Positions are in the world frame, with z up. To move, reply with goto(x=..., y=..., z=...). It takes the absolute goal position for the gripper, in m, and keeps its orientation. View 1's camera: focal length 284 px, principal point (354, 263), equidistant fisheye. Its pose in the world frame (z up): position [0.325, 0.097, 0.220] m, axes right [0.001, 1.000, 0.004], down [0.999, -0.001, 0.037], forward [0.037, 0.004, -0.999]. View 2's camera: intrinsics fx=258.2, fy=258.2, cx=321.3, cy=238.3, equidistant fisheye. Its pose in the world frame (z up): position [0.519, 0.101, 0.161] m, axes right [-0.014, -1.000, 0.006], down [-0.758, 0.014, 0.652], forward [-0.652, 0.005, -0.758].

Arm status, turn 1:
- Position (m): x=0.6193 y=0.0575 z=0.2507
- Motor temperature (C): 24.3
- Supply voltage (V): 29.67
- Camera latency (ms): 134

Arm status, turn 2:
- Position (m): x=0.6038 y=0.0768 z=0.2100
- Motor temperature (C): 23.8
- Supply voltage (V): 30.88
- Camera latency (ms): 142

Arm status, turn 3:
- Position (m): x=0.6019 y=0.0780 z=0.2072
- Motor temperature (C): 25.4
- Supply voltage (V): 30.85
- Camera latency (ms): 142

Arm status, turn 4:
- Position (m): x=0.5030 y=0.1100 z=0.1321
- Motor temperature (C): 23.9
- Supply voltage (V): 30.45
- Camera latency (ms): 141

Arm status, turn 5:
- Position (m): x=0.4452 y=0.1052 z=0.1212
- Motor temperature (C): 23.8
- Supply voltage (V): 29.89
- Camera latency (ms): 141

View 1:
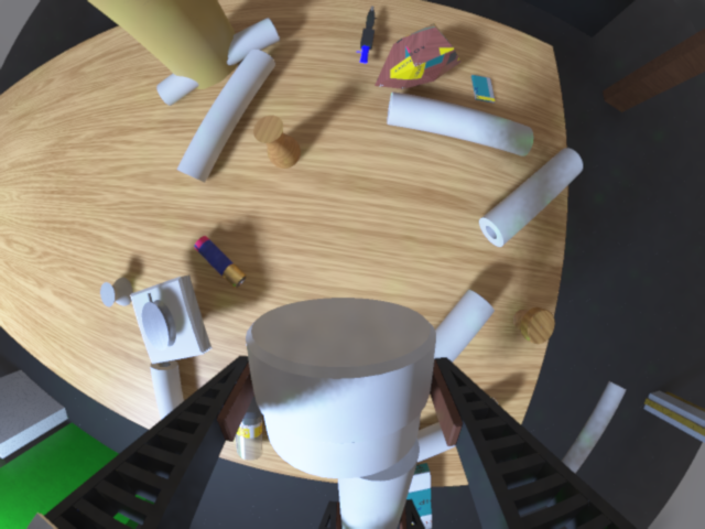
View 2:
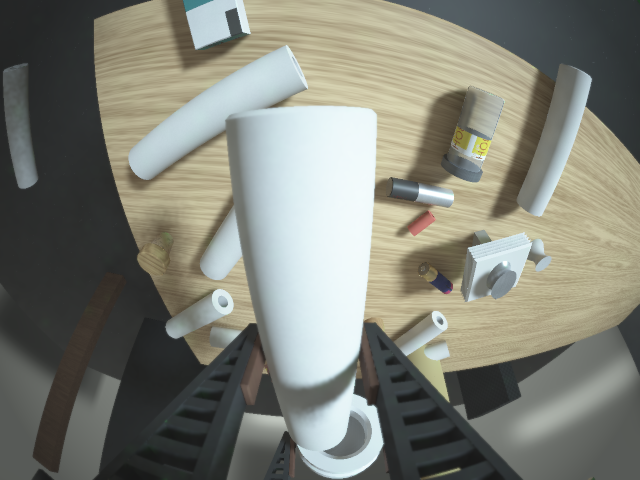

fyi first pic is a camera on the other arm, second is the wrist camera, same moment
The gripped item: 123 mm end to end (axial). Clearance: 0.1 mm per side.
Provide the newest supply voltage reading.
29.89 V
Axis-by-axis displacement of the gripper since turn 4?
x=-0.0578 y=-0.0048 z=-0.0109
